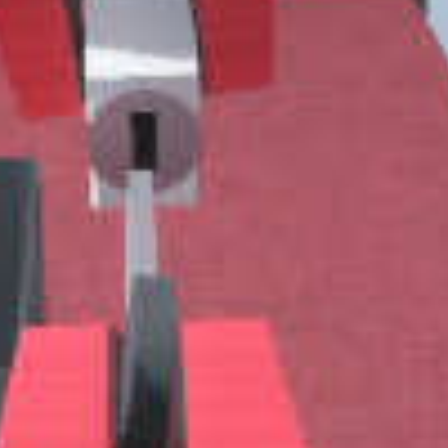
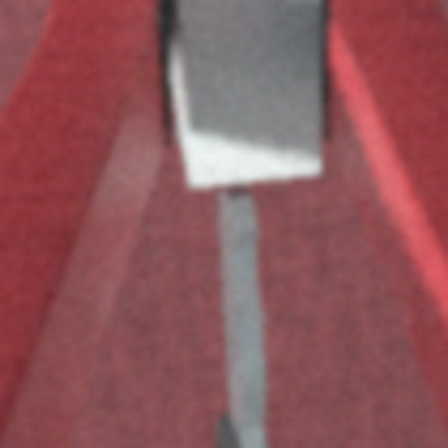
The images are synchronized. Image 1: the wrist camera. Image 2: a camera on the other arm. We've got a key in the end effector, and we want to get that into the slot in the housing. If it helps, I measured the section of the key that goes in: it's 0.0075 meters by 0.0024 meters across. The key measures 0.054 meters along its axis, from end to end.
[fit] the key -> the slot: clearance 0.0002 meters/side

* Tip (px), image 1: (138, 184)
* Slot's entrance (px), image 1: (144, 142)
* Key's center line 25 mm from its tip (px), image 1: (142, 289)
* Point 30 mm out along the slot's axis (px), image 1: (151, 284)
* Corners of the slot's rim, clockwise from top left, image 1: (130, 112), (156, 111), (158, 172), (132, 173)
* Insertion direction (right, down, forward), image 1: [0.02, -0.59, 0.81]
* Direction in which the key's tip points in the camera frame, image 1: [0.03, -0.52, 0.85]
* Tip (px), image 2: (237, 191)
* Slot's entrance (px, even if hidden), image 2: (243, 125)
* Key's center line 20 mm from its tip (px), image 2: (244, 341)
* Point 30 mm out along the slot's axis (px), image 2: (252, 340)
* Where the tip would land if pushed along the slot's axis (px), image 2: (234, 124)
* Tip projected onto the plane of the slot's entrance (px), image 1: (136, 145)
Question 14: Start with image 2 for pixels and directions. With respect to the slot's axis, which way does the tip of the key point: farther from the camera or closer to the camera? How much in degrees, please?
5° farther
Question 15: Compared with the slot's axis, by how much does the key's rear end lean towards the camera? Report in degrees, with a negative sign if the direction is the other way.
+5
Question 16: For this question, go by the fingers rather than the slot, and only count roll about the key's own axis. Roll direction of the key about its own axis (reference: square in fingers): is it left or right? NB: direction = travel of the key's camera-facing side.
Right
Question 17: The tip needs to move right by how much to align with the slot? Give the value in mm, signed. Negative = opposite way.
+1
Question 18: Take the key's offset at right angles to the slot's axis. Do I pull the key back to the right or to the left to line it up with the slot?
right
